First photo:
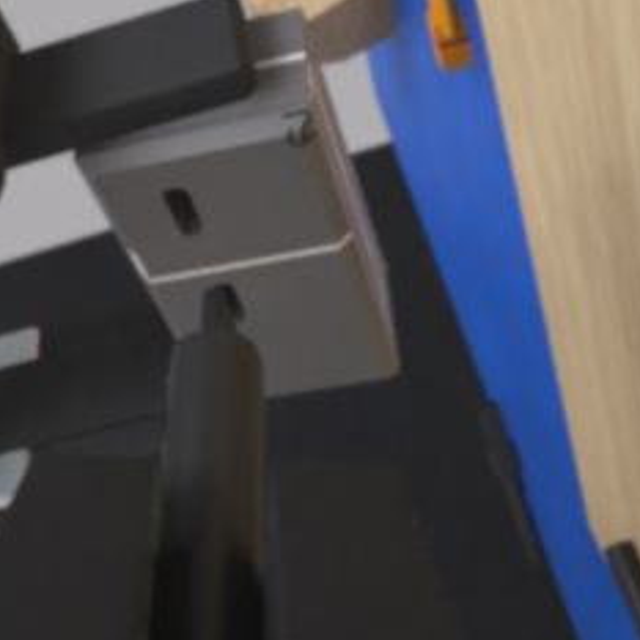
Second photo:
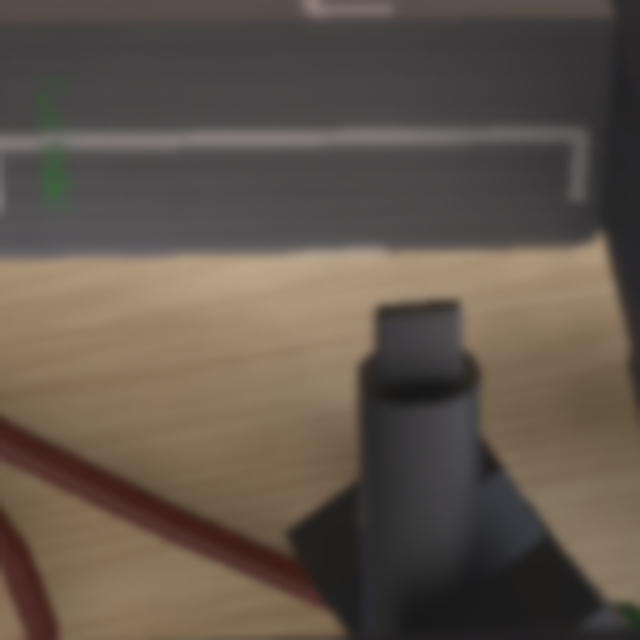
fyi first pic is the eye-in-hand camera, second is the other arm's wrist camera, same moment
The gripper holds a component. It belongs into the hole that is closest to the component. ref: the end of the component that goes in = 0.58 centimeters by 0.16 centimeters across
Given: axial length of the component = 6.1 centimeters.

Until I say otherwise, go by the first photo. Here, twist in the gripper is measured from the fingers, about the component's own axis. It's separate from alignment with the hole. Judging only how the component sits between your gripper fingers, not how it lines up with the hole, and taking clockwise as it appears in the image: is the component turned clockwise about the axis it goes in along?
No
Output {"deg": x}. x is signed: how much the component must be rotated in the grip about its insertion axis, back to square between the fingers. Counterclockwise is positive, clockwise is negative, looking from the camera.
{"deg": -16.1}
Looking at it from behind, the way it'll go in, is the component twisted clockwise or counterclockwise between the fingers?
counterclockwise
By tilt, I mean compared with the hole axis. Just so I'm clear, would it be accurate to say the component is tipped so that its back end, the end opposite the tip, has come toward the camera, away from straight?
Yes
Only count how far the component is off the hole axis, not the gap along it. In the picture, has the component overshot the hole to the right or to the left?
It has overshot to the right.
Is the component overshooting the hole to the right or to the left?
right
